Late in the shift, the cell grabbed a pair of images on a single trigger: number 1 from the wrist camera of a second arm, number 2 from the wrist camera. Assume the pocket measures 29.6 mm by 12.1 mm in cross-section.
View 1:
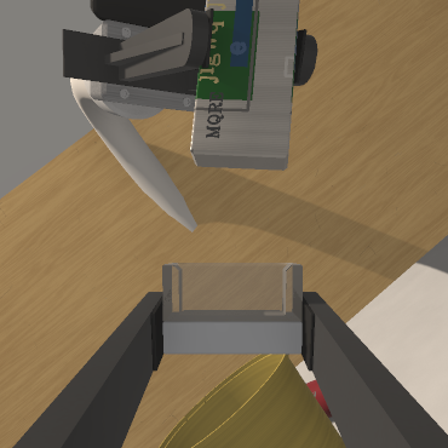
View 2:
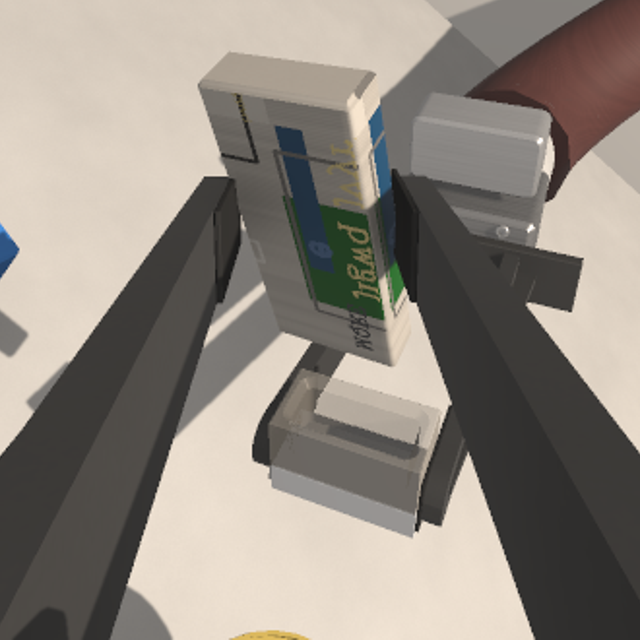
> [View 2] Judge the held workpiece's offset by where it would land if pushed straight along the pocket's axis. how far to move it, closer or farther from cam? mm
farther, 3 mm
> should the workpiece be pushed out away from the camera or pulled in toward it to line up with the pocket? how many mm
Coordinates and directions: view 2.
pushed out away from the camera, 3 mm
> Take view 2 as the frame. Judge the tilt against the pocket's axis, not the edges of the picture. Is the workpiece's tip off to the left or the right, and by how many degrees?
The right, 9°
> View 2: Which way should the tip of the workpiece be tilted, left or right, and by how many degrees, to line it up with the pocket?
Left, 9 degrees
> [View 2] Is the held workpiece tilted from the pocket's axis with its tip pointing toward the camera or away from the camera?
Away
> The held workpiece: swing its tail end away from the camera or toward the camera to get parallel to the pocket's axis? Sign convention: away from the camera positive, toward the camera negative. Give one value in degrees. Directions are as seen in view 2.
11
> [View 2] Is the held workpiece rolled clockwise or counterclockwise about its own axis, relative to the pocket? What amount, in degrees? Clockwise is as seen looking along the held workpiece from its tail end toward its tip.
6° clockwise
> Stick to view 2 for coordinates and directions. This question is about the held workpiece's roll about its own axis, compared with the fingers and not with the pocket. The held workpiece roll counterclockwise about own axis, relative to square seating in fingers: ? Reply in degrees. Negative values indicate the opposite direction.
-27
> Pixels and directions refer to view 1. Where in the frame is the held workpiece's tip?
(239, 162)
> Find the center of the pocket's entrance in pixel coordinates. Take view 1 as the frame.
(232, 263)
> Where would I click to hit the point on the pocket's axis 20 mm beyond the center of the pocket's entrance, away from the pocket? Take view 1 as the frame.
(232, 192)
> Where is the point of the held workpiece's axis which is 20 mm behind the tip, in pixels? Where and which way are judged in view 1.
(245, 98)
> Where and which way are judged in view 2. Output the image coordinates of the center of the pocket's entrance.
(355, 415)
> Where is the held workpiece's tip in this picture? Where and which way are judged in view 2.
(344, 332)
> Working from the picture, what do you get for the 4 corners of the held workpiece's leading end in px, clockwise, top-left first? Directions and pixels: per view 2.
(301, 302), (407, 334), (392, 365), (284, 331)
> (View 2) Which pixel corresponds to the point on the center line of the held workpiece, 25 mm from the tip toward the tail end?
(326, 254)
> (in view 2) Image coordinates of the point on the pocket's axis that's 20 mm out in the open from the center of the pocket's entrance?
(358, 353)
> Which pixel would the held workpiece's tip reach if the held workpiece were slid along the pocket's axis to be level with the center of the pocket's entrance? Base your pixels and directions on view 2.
(342, 425)
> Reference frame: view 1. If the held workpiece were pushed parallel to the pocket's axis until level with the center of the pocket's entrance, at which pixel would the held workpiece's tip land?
(239, 263)
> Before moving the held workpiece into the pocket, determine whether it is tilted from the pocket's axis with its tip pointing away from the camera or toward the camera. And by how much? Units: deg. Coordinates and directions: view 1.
14° toward
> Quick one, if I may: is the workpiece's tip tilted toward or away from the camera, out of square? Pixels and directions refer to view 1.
Toward
